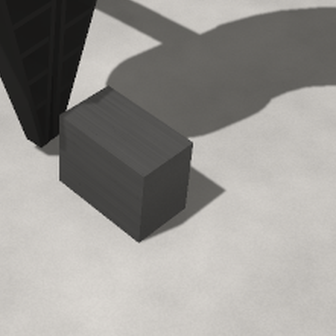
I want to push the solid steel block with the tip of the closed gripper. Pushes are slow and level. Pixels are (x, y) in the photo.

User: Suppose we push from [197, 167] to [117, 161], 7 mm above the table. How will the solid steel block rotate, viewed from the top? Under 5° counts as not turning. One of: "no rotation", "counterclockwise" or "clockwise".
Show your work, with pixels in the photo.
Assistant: In the photo, it goes mostly left.
The center of mass is at [123, 162]. Projected to the push's height, it's at [122, 181].
The push's line passes above the center of mass.
Pushing left, above the center of mass, turns it counterclockwise.
Answer: counterclockwise
